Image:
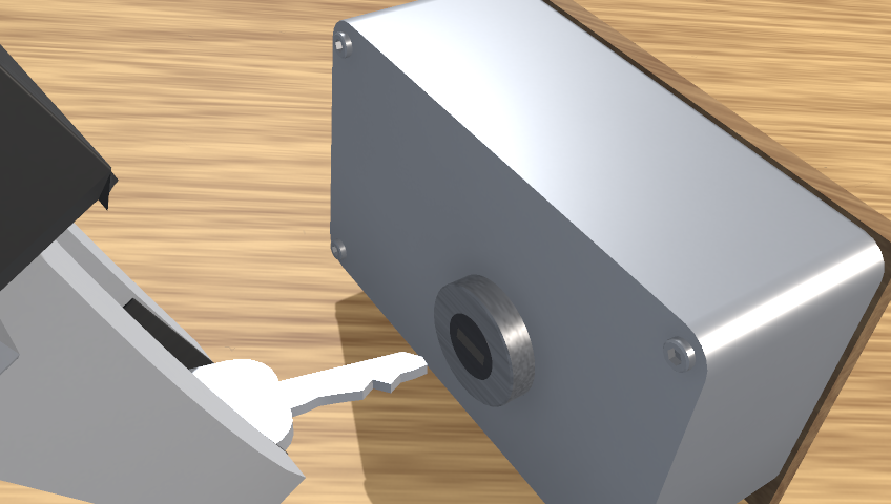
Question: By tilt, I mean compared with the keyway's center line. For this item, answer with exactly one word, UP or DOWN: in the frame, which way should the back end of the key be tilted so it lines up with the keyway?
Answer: DOWN
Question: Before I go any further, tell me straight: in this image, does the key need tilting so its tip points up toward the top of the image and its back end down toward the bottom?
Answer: Yes
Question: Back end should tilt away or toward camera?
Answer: toward
